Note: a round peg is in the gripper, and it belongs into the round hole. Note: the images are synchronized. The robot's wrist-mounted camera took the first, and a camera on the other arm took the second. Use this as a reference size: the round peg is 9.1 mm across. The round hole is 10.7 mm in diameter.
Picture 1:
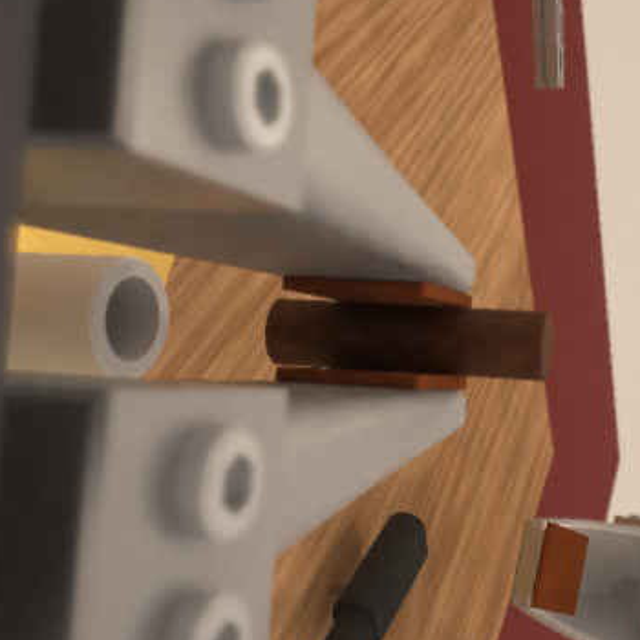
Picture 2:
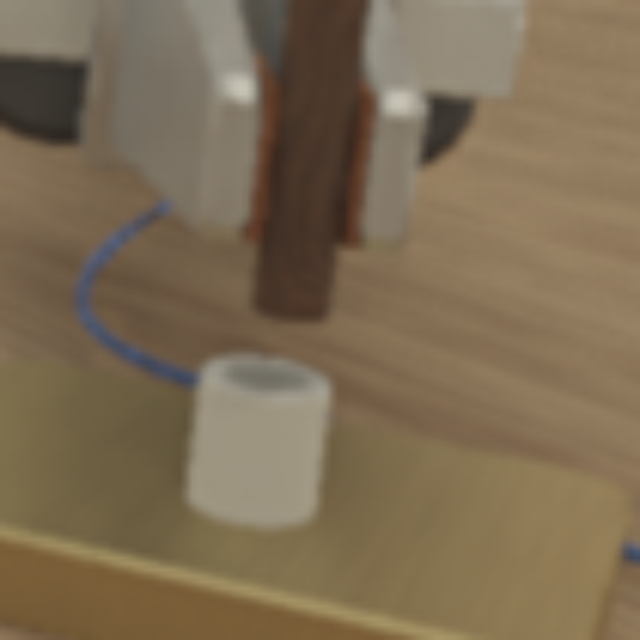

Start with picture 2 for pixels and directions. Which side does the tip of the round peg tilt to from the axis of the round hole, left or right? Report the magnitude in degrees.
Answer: 0°
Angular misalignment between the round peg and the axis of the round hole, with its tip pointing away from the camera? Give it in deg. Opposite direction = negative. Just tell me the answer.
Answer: +3
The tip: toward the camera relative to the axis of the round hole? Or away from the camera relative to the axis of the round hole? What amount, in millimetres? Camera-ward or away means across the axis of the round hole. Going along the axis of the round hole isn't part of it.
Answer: Toward, 14.2 mm
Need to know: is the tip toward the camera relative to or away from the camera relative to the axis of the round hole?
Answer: Toward
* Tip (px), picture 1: (280, 331)
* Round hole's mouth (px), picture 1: (133, 318)
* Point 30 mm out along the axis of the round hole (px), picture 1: (356, 330)
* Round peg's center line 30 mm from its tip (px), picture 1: (494, 343)
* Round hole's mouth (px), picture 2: (265, 376)
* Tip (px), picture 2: (289, 310)
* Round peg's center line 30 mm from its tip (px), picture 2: (323, 50)
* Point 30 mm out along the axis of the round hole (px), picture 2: (294, 133)
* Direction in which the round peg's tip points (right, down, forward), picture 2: [-0.10, 0.97, 0.22]
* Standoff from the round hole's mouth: 12.5 mm
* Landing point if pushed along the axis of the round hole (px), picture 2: (277, 416)
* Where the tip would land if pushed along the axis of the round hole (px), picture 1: (198, 327)
